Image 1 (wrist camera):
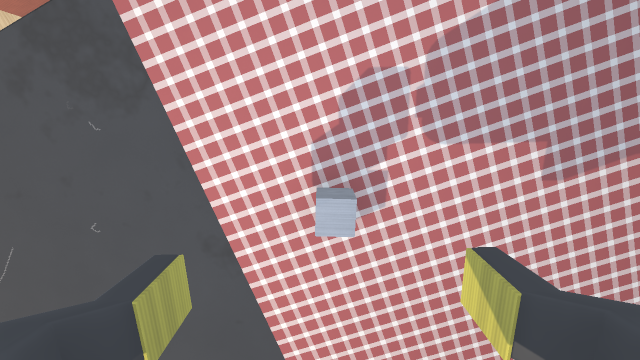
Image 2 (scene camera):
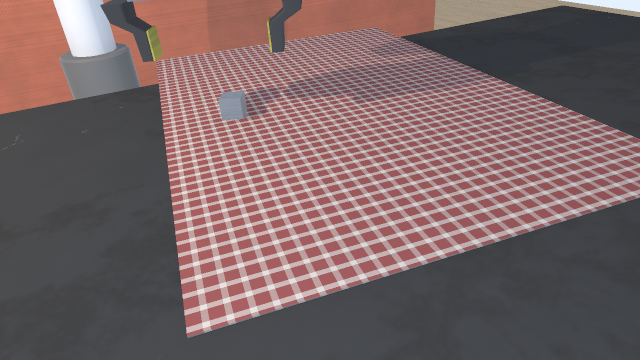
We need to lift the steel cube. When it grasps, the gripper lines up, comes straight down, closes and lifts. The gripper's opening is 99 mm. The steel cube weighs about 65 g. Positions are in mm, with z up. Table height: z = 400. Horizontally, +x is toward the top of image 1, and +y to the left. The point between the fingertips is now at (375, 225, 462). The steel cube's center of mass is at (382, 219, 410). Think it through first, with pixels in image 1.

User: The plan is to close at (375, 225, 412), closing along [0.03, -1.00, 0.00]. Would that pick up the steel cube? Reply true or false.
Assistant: Open fingertips: (232, 225) and (415, 221)
Their height above the table: 12 mm
Way in: clear.
The fingers overlap it by 9 mm from their tips.
Width at the pads: 19 mm
Once gripped, the pads press on it head-on.
Weight: about 65 g
Center of mass: (334, 211), 5 mm horizontally from the middle of where it's gripped
The pads can hold that.
Answer: true
